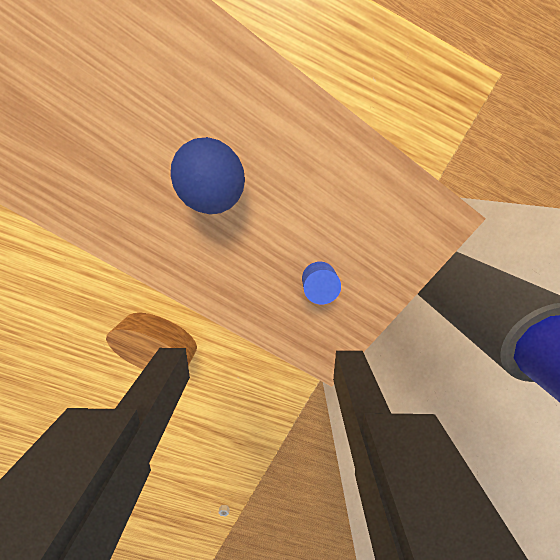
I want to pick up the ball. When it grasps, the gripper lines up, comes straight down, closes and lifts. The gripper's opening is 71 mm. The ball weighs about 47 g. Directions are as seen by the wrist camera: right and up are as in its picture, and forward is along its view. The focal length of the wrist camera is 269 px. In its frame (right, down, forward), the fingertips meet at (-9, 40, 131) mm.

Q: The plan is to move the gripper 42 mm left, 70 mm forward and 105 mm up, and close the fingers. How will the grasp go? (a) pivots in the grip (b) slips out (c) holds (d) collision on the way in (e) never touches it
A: c

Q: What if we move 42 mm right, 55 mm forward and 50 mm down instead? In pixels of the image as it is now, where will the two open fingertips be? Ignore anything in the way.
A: (276, 408) and (378, 410)

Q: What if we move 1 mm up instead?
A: (188, 360) and (334, 362)

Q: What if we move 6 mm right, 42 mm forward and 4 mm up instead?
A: (220, 335) and (330, 337)

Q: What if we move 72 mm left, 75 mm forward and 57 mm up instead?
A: (128, 257) and (220, 258)
